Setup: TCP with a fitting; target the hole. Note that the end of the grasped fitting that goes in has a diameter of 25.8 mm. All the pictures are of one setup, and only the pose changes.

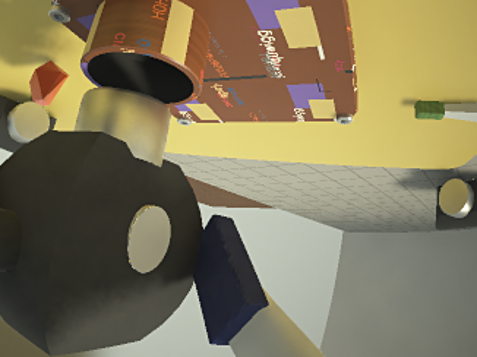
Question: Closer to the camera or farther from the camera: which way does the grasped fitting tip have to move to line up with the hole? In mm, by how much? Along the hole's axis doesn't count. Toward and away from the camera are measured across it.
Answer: closer, 8 mm
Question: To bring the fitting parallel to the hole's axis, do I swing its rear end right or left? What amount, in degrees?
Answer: left, 2°
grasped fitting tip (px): (127, 103)
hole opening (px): (139, 80)
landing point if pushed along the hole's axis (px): (130, 90)

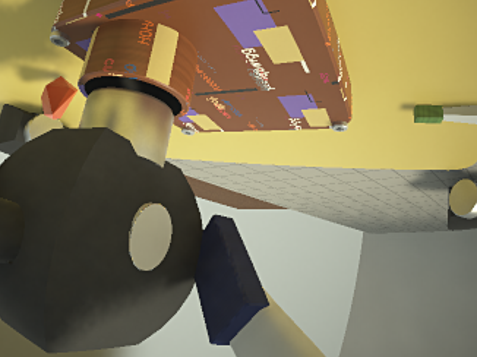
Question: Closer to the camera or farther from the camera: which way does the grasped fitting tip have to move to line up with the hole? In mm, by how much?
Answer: 0 mm
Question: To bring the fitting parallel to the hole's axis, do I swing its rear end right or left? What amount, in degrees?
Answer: 0°
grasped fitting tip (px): (130, 106)
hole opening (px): (132, 99)
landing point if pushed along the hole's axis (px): (132, 99)

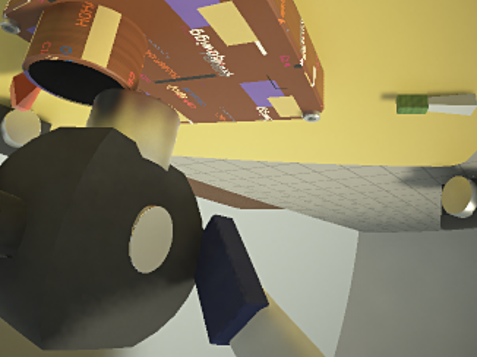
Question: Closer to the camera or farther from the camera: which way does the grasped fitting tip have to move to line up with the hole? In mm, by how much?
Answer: closer, 3 mm
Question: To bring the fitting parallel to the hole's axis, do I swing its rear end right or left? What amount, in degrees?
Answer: right, 3°
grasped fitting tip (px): (138, 108)
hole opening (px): (77, 85)
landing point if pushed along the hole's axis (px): (138, 106)

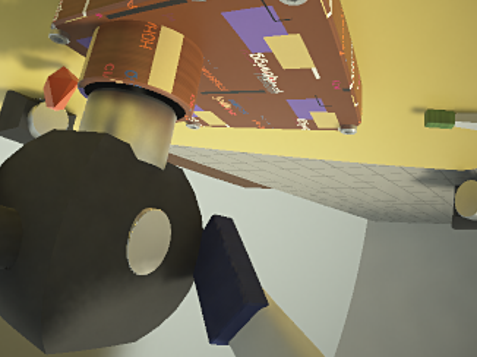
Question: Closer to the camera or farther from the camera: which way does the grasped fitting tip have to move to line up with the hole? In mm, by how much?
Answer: closer, 1 mm
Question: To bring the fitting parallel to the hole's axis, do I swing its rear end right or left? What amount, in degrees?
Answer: 0°
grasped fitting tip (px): (132, 105)
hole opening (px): (134, 103)
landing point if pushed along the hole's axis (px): (133, 104)

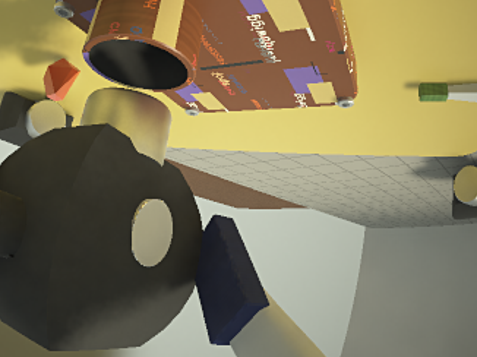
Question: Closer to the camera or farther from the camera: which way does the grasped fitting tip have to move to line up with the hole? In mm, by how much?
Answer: closer, 7 mm
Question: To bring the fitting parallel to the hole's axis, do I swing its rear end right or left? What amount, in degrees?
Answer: 0°
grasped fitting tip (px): (129, 107)
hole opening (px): (137, 67)
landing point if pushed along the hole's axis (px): (137, 77)

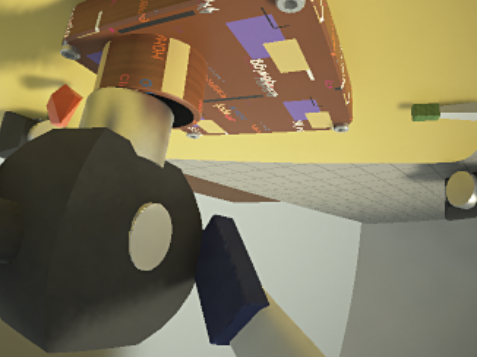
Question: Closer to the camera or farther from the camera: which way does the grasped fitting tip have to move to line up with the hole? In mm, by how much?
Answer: farther, 4 mm
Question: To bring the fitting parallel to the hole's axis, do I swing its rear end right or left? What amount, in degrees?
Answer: right, 2°
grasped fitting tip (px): (130, 106)
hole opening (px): (145, 111)
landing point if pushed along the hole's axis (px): (131, 104)

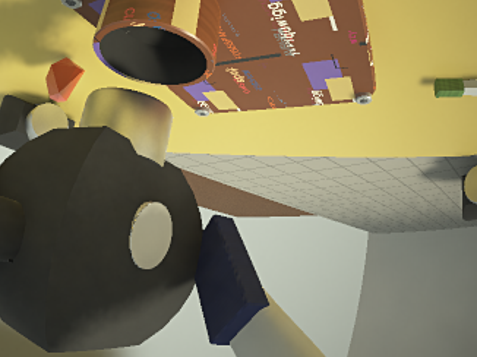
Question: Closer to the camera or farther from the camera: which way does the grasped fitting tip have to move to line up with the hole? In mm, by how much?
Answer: closer, 14 mm
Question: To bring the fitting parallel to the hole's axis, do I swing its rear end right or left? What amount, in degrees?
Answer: 0°
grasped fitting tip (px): (130, 106)
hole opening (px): (152, 58)
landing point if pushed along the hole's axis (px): (137, 78)
